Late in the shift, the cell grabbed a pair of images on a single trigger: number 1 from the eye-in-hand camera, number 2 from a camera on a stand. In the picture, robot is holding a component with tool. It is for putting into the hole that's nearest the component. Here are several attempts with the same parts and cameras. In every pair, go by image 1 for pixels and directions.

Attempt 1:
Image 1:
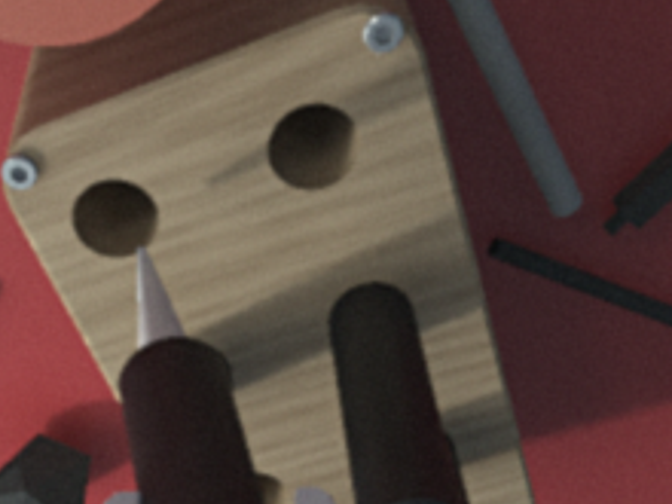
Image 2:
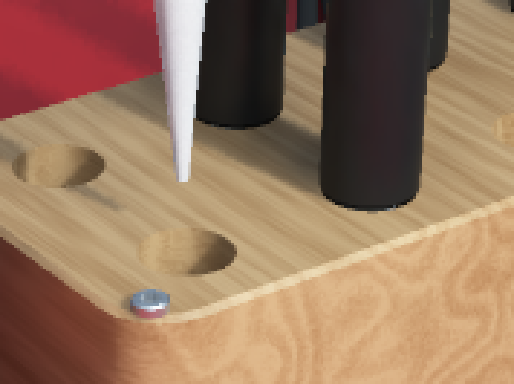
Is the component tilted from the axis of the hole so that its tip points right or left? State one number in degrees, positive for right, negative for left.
-9
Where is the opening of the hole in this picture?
[115, 219]

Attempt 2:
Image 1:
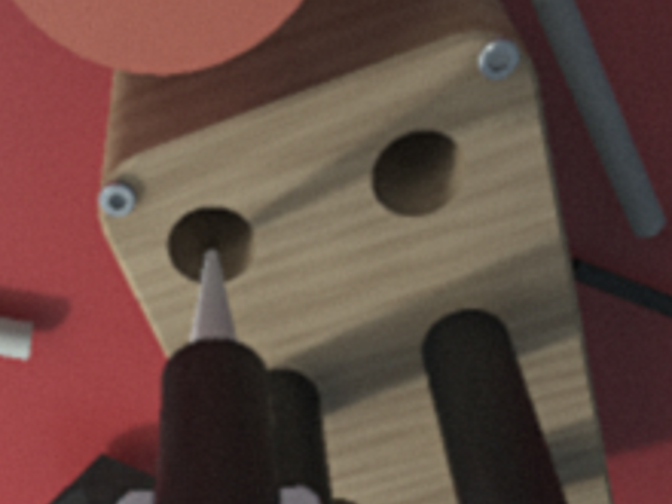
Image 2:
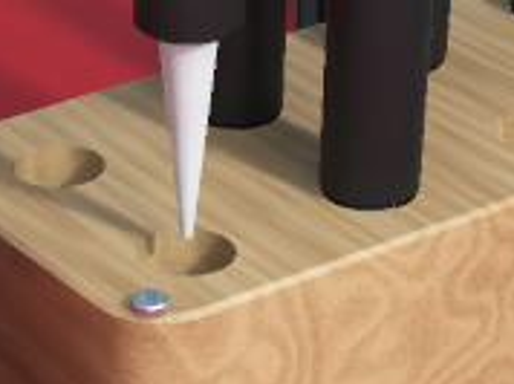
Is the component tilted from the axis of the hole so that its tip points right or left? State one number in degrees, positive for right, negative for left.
0
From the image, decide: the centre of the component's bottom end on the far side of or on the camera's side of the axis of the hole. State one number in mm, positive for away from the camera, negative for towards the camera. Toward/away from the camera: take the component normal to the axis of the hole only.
0
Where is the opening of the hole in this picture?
[211, 246]
